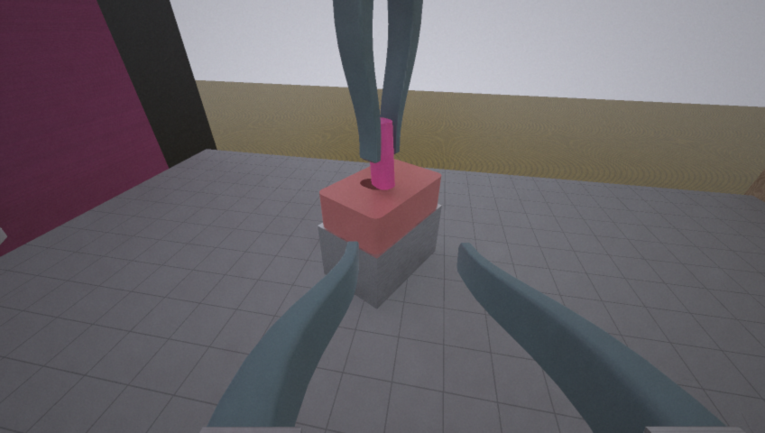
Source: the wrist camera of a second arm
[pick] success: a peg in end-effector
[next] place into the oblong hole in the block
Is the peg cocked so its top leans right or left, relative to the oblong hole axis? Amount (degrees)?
4° left
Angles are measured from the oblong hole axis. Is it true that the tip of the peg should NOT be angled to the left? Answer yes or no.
no
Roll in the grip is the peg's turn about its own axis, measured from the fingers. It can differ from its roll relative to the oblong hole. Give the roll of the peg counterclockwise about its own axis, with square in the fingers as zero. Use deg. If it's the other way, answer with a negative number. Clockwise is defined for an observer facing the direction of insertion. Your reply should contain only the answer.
-21
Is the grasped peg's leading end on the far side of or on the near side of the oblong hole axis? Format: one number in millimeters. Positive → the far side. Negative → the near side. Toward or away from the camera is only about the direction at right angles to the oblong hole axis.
-7.0
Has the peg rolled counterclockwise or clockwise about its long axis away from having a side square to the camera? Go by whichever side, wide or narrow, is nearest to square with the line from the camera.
counterclockwise
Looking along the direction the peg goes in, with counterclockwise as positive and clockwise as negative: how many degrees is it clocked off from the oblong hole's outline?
-21°
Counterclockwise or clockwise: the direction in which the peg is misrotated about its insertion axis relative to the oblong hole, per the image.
clockwise
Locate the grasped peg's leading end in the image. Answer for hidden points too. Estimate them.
x=383, y=184
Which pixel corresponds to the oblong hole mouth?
x=372, y=184
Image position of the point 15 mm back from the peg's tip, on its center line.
x=382, y=167
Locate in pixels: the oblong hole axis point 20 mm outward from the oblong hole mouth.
x=372, y=162
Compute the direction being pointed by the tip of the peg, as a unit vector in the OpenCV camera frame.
[0.06, 0.86, 0.51]
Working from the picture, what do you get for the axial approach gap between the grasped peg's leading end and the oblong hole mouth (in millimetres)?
3.1
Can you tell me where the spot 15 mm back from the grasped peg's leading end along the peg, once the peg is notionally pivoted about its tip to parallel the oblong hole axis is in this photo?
x=383, y=168
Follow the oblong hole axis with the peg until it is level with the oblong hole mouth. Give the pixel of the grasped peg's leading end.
x=383, y=187
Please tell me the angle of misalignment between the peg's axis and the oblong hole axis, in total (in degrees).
5
